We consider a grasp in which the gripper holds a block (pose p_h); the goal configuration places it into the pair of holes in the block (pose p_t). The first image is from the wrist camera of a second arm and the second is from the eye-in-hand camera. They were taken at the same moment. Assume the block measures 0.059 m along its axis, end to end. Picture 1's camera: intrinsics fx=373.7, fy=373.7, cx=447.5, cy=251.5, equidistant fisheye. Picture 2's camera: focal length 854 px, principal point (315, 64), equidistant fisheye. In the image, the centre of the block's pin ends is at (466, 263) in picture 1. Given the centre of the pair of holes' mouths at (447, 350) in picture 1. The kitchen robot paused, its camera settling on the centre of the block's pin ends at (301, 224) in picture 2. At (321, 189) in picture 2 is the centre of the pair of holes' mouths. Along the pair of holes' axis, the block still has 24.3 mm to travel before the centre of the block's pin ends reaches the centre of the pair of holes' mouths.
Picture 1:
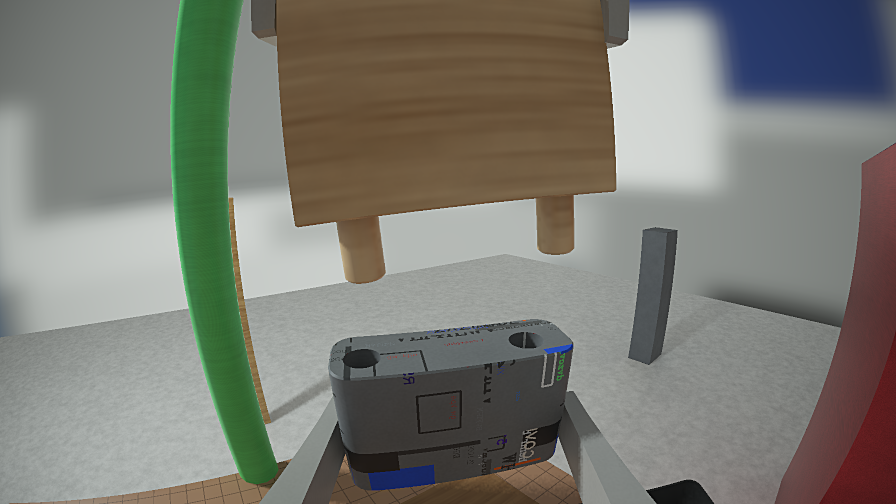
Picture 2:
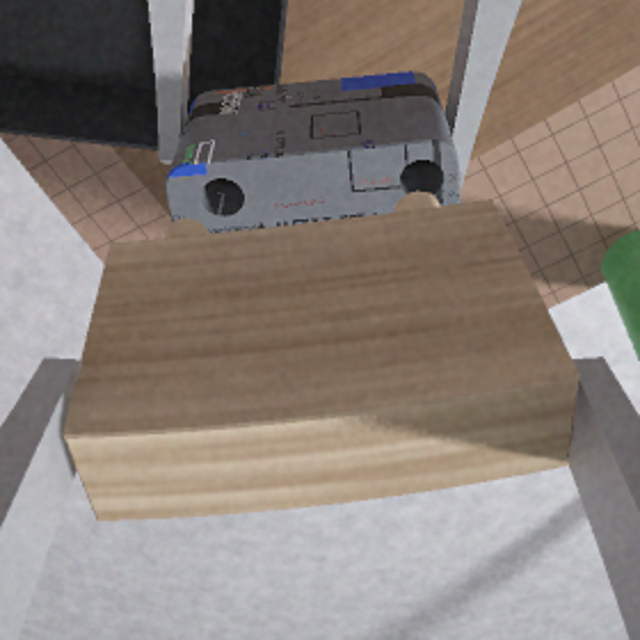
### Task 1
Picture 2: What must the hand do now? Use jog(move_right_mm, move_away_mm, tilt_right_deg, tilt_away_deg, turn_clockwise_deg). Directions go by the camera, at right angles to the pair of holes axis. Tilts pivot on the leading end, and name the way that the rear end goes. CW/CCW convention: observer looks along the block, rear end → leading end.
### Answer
jog(3.8, 6.1, -4, 0, -1)
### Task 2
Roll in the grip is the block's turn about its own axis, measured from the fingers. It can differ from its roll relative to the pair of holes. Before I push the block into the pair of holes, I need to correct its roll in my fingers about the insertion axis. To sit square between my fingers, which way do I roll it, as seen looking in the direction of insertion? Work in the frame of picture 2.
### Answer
Clockwise
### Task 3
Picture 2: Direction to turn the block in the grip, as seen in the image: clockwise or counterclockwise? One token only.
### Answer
clockwise
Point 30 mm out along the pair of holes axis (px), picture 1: (445, 232)
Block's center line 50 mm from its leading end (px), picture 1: (445, 27)
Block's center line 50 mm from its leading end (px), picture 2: (322, 413)
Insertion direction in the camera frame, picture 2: [0.01, -0.36, 0.93]
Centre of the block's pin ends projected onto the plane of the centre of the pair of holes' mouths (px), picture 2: (304, 163)
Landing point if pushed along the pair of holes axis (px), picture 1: (465, 362)
